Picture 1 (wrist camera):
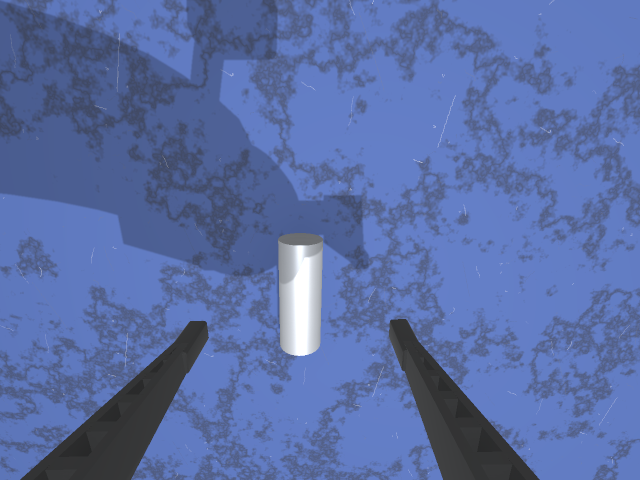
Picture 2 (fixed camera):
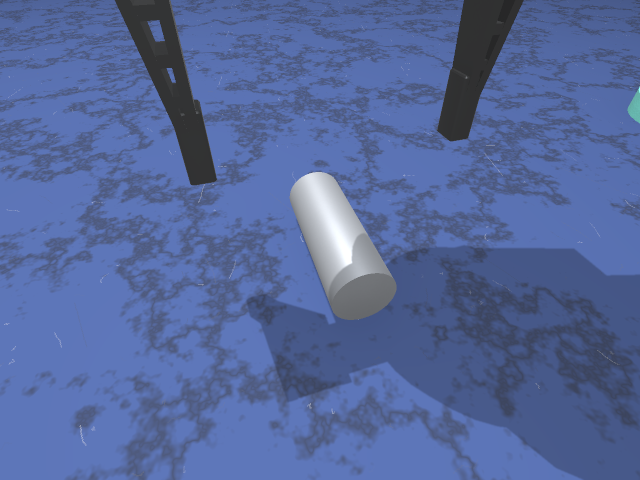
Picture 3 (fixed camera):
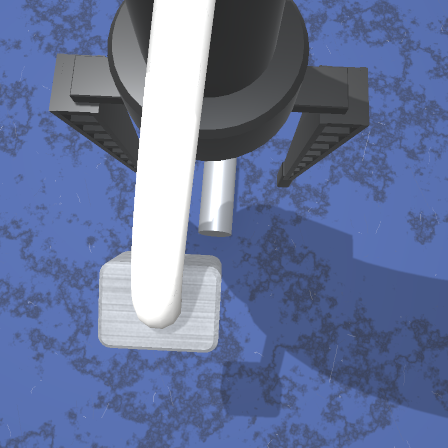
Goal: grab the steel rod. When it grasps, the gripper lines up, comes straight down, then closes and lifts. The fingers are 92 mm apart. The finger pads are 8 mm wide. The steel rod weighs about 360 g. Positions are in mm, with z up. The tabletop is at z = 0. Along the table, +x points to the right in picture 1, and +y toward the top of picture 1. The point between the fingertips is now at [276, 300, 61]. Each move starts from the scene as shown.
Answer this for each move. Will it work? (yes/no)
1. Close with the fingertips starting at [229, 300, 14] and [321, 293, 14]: yes
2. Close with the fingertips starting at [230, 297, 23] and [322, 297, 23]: no
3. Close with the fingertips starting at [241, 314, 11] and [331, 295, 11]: yes
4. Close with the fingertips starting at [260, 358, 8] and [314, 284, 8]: no
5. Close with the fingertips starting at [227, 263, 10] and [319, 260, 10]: yes
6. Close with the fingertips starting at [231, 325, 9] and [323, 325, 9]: yes
